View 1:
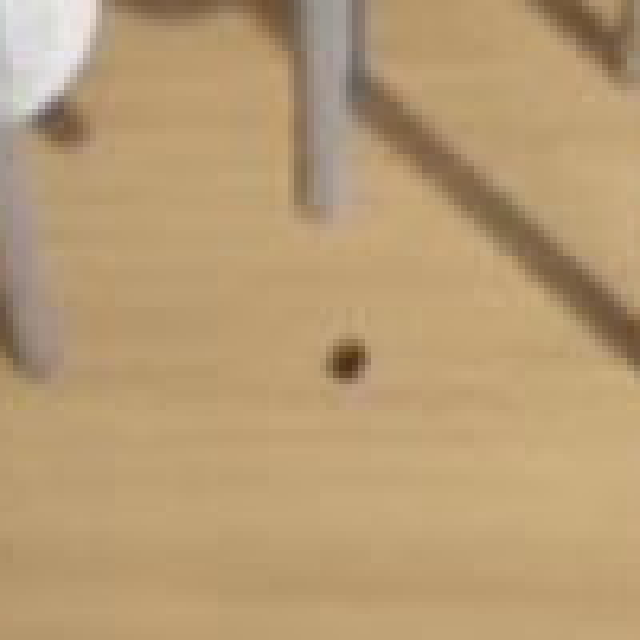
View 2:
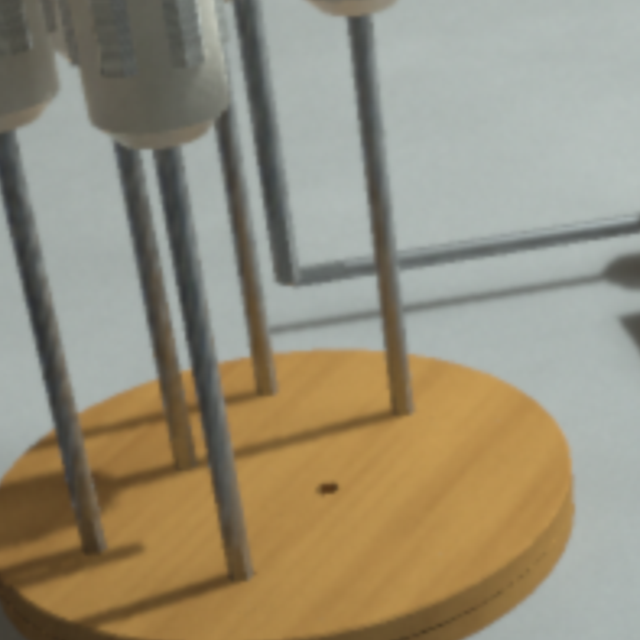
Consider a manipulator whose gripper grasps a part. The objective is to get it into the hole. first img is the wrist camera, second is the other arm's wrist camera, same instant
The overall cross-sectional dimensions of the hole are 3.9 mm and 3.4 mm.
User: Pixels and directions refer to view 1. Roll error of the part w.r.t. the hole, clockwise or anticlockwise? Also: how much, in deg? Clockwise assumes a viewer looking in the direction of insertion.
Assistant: Can't tell exactly from this view: probably between 26° clockwise and 9° anticlockwise. I'd look again from closer, or from another side.
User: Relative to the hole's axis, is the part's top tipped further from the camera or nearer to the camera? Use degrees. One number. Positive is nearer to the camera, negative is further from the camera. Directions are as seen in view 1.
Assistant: 0
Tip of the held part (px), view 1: (319, 202)
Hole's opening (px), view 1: (345, 358)
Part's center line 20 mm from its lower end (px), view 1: (319, 89)
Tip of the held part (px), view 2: (288, 281)
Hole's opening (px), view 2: (326, 488)
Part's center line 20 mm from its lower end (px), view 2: (267, 142)
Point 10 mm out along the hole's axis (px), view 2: (318, 429)
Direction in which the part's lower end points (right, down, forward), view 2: [0.09, 0.79, 0.60]
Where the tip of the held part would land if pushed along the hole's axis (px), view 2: (318, 496)
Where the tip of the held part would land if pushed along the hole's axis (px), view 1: (315, 357)
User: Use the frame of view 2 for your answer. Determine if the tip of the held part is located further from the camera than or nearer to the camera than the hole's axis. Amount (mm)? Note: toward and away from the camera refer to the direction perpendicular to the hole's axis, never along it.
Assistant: 2.1 mm nearer
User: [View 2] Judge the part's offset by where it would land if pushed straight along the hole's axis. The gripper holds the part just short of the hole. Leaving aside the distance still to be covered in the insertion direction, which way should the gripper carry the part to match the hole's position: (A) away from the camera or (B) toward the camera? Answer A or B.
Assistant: A
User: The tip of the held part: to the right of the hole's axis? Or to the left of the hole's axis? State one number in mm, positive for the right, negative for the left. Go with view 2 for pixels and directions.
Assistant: -1.4
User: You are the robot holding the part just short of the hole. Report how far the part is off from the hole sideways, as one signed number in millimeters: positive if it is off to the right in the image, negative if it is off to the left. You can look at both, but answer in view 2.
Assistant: -1.4 mm
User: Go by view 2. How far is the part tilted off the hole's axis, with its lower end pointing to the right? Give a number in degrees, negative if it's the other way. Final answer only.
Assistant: 0
